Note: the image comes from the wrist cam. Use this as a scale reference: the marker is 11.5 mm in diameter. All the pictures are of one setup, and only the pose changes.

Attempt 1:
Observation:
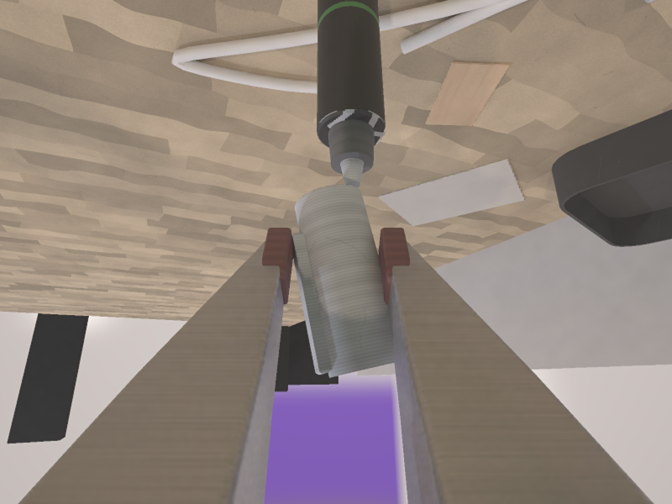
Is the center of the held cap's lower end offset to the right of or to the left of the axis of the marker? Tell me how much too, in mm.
5.8 mm left

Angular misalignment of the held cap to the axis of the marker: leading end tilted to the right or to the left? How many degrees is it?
12° left

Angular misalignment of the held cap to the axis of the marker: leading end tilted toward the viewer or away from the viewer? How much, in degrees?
1° toward

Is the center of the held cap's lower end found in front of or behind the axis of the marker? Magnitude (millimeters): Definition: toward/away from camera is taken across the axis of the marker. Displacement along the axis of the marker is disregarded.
0.5 mm in front
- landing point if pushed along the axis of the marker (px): x=328, y=184
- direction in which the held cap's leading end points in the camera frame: [-0.22, -0.93, 0.30]

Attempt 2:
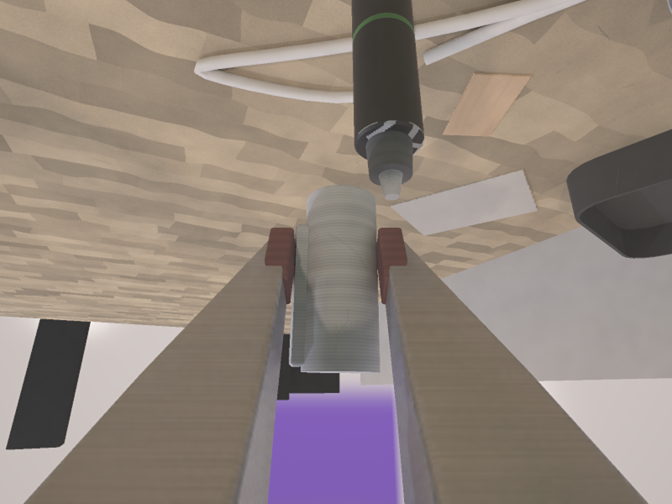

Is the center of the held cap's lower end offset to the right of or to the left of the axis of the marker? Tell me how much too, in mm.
11.8 mm left

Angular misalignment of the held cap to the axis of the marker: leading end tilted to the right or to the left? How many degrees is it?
1° right

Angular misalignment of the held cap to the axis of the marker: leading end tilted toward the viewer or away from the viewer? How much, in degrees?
1° toward

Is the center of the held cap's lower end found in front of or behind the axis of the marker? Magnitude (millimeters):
1.1 mm in front
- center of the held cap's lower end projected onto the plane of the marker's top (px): x=341, y=196
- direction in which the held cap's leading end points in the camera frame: [0.01, -0.95, 0.32]

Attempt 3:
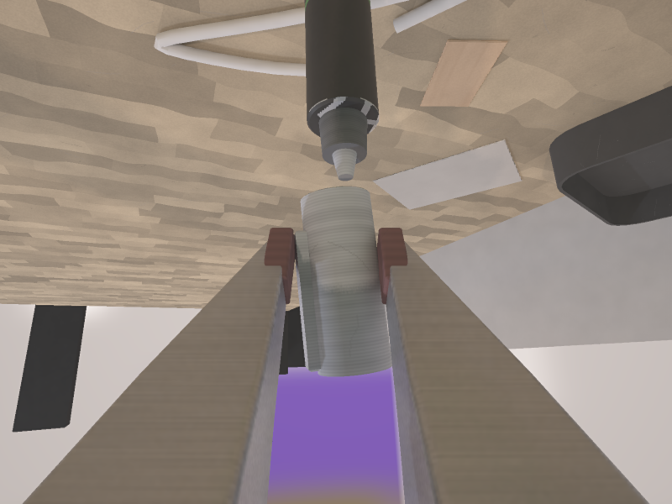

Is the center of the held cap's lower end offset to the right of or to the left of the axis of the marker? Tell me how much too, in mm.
2.6 mm left

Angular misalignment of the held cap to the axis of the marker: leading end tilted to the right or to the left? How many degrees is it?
4° left

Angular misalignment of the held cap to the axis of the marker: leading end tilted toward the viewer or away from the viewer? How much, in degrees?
8° toward

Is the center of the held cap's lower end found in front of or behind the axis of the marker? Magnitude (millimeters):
1.8 mm behind
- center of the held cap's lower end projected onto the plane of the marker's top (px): x=334, y=181
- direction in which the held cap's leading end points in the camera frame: [-0.11, -0.98, 0.15]

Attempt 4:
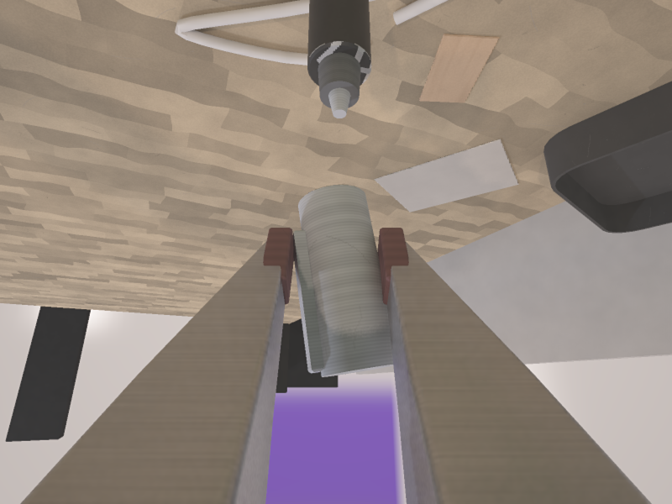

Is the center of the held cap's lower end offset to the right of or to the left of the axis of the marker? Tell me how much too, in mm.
1.8 mm left

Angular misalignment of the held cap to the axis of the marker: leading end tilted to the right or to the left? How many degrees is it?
9° left

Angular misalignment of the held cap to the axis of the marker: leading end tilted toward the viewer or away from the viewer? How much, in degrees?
0°

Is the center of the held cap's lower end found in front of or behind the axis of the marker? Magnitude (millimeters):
0.1 mm in front
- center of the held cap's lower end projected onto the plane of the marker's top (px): x=332, y=113
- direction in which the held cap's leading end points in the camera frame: [-0.16, -0.93, 0.33]

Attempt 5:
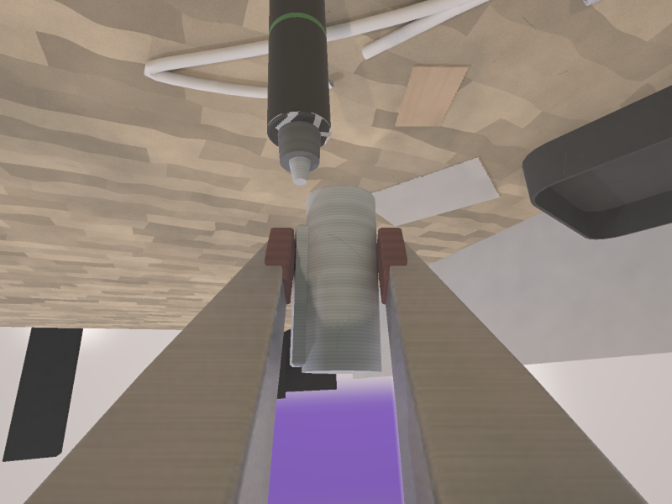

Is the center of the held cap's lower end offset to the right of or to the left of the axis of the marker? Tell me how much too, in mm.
9.8 mm right

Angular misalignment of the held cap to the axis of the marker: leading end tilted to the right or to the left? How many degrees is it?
3° right

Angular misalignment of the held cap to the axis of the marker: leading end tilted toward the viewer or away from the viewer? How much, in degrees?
0°

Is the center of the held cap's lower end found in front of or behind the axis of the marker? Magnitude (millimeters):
6.2 mm in front
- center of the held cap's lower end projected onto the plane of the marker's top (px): x=339, y=167
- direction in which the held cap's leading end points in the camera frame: [0.00, -0.94, 0.34]

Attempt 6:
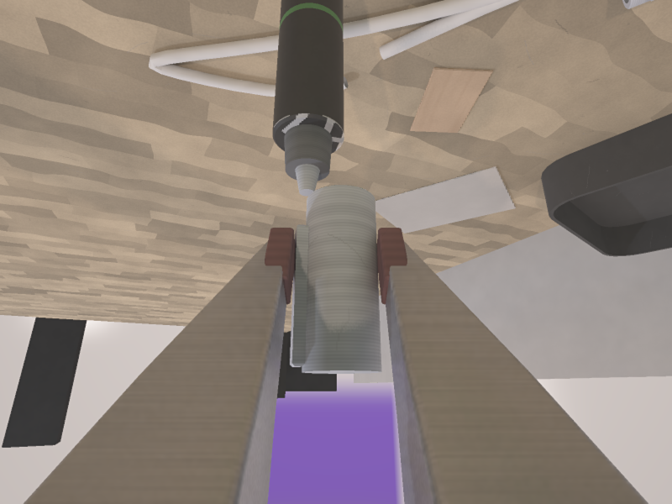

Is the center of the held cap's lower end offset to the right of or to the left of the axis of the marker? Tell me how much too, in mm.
7.9 mm right

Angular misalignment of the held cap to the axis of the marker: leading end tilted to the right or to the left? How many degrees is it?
0°

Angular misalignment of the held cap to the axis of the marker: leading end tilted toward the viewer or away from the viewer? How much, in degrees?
0°

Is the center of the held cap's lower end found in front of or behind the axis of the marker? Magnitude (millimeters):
2.4 mm behind
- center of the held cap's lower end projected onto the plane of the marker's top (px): x=340, y=198
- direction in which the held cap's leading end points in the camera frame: [0.00, -0.94, 0.34]

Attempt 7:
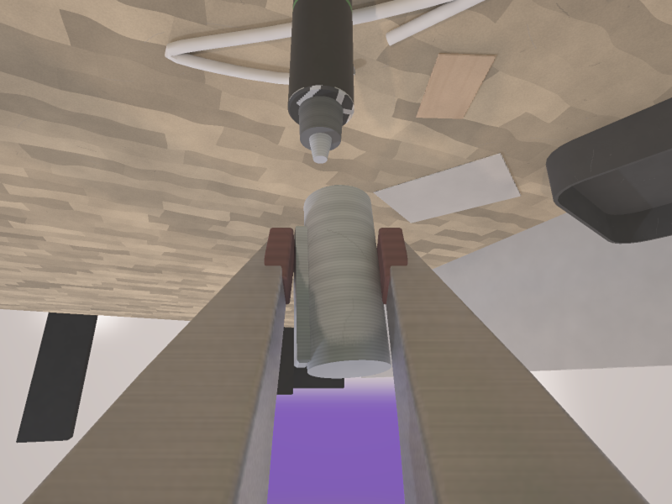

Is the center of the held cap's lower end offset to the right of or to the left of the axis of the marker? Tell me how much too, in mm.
4.2 mm right

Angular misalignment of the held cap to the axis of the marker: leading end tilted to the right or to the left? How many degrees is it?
3° left

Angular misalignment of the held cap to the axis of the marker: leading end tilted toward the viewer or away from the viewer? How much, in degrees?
9° away

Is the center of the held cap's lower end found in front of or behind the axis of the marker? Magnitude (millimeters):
0.8 mm behind
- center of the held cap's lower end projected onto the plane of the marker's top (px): x=337, y=161
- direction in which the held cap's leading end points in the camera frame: [-0.06, -0.88, 0.48]

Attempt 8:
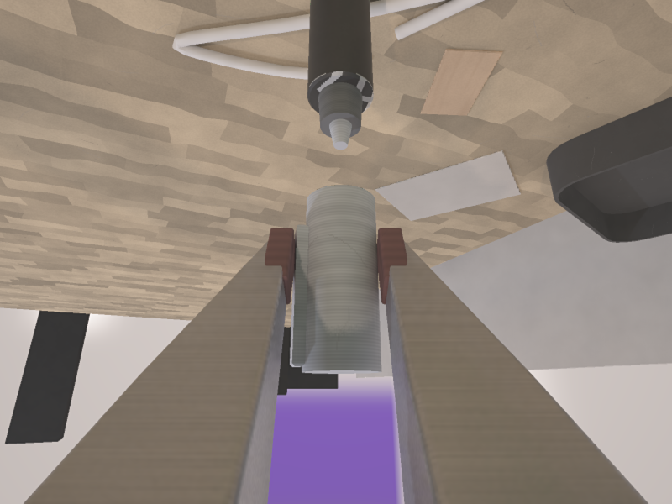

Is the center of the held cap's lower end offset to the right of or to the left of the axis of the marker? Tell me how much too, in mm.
0.0 mm

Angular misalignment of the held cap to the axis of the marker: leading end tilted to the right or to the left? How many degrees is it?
0°

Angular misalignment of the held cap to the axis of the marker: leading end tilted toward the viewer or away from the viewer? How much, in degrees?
0°

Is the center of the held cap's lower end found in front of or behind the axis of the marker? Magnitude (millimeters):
0.0 mm
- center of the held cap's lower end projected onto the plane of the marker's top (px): x=340, y=145
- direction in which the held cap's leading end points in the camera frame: [0.00, -0.94, 0.34]
